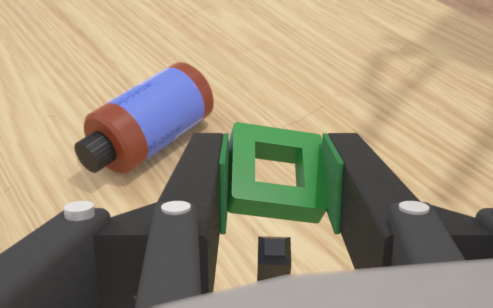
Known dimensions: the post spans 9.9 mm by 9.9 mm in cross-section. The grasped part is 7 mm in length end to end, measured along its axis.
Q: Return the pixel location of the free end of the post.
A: (274, 246)
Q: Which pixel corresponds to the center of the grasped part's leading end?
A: (272, 179)
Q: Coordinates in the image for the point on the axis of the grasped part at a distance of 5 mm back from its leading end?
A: (277, 168)
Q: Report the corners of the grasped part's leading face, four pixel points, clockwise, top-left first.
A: (228, 138), (313, 150), (320, 224), (226, 213)
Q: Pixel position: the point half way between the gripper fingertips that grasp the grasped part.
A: (275, 164)
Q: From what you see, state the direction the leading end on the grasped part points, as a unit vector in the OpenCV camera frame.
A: [-0.21, 0.61, 0.76]
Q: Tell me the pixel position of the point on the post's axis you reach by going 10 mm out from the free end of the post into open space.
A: (276, 227)
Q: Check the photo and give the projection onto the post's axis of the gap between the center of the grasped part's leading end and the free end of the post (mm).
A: 29.7 mm
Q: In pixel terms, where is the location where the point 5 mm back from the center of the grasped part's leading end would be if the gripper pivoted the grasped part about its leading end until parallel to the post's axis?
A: (273, 167)
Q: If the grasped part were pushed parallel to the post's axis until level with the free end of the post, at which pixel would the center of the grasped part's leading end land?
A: (269, 243)
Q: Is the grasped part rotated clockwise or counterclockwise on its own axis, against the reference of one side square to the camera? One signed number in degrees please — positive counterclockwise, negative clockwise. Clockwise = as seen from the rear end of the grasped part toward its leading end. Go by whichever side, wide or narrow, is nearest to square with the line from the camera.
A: 19.8
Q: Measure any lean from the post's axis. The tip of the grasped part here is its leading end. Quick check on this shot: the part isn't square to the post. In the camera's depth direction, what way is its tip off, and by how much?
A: Away from the camera, 2.9°
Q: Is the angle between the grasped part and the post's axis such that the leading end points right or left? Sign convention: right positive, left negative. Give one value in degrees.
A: -12.3
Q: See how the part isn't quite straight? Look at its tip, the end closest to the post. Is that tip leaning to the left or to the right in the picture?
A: Left
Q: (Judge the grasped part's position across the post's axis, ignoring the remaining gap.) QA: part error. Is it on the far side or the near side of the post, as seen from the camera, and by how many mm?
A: Far side, 0.9 mm
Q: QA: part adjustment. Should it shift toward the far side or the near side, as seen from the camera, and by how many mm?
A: Near side, 0.9 mm
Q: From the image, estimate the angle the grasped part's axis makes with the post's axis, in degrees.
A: 12.6°
